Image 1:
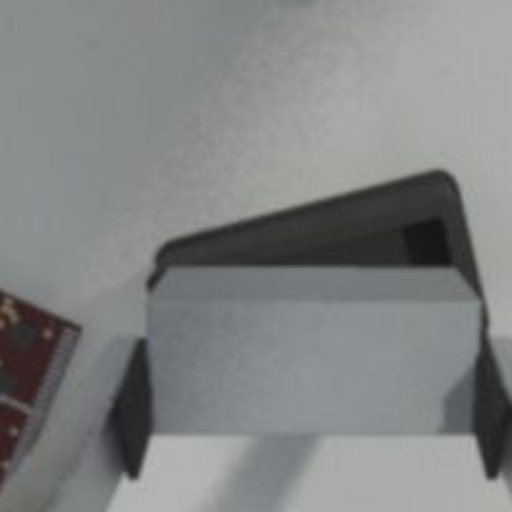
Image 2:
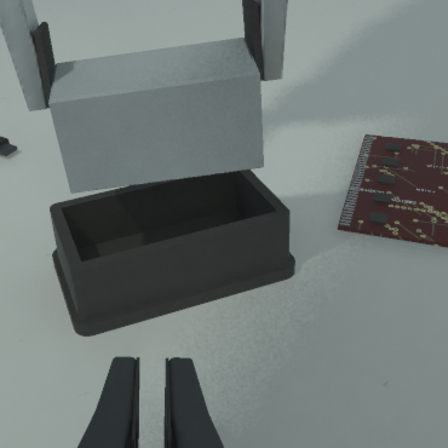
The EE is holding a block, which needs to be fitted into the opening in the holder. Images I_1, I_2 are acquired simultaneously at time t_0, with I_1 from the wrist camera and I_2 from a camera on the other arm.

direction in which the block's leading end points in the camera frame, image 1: [-0.01, -0.26, 0.97]
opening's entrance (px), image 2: [166, 209]
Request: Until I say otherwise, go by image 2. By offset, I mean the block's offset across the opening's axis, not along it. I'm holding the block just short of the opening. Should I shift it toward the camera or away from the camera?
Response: I should shift it away from the camera.
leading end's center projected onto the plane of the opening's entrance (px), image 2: [169, 219]
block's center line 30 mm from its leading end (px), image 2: [151, 68]
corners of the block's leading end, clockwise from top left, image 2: [77, 151], [247, 128], [260, 167], [74, 193]
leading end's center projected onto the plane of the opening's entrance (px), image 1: [316, 292]
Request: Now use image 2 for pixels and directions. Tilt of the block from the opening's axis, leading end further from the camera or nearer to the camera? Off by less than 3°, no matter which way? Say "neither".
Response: further
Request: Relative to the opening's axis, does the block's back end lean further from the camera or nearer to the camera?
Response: nearer
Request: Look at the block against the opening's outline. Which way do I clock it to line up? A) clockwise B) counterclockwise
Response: B
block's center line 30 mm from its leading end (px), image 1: [313, 370]
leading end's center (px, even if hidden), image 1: [312, 325]
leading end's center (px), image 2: [164, 159]
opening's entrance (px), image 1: [319, 318]
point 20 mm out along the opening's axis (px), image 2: [161, 154]
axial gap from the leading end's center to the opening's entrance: 22 mm
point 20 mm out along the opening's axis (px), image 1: [316, 350]
